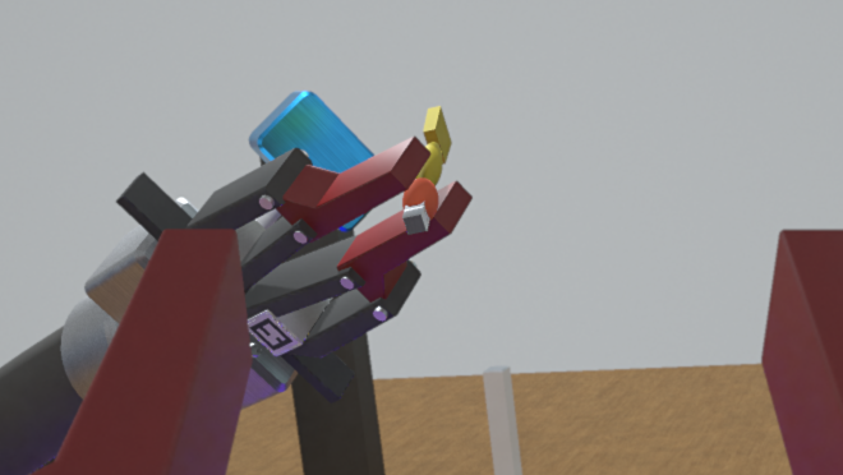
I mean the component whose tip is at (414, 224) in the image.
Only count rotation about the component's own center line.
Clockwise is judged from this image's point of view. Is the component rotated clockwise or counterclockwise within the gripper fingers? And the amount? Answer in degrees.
Clockwise, 26 degrees

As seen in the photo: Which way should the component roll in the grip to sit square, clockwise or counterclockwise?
Counterclockwise
